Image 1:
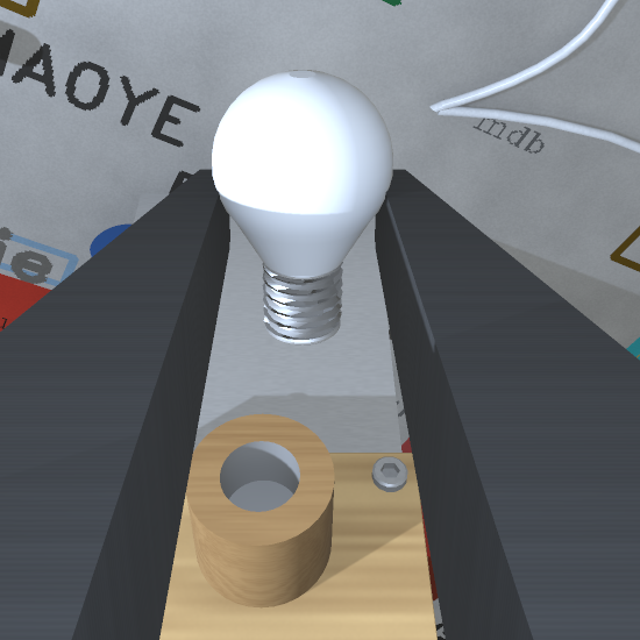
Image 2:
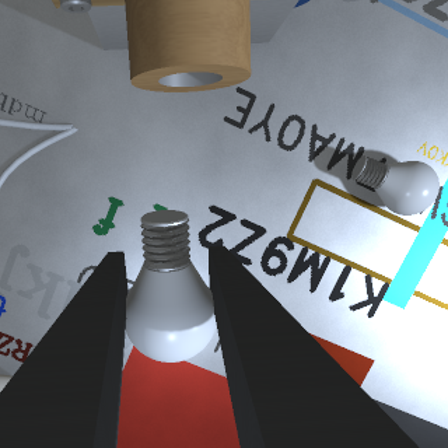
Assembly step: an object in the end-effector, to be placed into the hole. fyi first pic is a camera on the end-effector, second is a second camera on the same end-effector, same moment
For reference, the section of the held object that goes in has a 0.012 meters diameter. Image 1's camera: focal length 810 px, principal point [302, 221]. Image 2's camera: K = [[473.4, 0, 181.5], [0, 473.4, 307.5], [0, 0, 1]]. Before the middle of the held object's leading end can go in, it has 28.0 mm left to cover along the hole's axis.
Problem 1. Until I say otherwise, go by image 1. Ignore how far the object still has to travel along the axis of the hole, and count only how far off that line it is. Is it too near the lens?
No

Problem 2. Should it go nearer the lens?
Yes

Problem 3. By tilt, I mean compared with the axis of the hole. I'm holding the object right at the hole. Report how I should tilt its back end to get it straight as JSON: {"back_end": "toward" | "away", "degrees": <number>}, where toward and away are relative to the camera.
{"back_end": "toward", "degrees": 13}

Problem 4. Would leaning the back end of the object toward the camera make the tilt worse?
No

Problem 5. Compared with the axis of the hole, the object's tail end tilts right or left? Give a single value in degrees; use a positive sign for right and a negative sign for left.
+1

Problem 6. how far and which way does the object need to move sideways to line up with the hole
7.5 mm left

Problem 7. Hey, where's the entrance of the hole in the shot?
[259, 475]

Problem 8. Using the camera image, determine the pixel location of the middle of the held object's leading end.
[302, 324]

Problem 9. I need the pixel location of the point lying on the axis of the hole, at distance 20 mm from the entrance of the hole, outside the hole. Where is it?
[255, 399]

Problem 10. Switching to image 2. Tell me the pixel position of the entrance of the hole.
[190, 79]

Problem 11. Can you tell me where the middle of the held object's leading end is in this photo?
[164, 216]

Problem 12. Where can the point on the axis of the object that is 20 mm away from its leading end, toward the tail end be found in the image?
[168, 291]

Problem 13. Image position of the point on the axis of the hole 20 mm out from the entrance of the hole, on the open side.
[194, 179]

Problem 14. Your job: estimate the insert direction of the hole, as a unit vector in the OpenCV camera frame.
[-0.05, -0.97, -0.24]

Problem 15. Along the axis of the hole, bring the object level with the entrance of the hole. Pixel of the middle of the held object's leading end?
[156, 89]

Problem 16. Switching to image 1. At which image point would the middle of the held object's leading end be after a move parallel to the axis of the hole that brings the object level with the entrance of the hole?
[302, 434]

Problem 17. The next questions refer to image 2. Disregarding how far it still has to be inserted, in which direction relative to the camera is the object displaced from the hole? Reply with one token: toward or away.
away

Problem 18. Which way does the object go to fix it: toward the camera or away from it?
Toward the camera, 7.8 mm.
